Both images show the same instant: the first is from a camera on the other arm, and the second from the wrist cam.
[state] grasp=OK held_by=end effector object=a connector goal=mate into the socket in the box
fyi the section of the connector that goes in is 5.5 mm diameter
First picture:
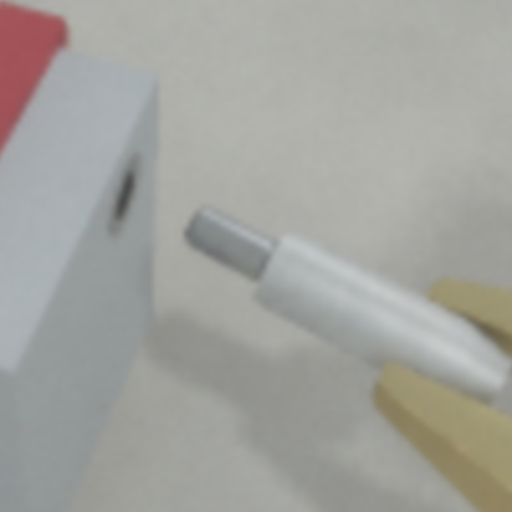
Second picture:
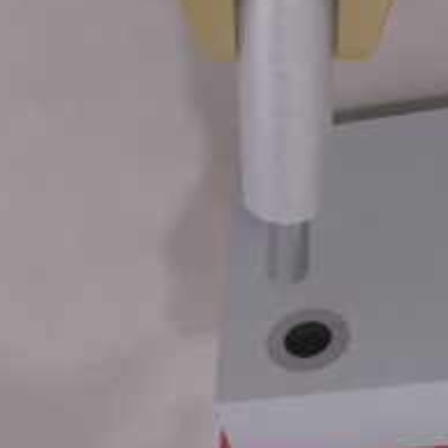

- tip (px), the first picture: (192, 222)
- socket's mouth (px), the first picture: (124, 195)
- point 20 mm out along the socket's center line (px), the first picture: (286, 243)
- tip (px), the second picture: (286, 275)
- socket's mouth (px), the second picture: (307, 339)
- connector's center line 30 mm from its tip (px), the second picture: (286, 30)
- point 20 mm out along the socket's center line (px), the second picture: (277, 215)
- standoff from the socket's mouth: 8.2 mm
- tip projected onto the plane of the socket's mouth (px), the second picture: (298, 322)
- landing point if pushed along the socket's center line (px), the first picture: (128, 203)
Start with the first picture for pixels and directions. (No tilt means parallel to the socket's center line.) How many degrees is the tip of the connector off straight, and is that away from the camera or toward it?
2.5°, away from the camera
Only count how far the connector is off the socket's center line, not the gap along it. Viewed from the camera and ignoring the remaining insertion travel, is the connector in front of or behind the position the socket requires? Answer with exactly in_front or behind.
behind
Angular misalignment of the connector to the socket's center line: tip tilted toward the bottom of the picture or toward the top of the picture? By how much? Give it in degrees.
up, 11.4 degrees
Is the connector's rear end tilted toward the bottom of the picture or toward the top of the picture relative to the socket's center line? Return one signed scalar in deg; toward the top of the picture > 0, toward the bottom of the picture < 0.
-11.4
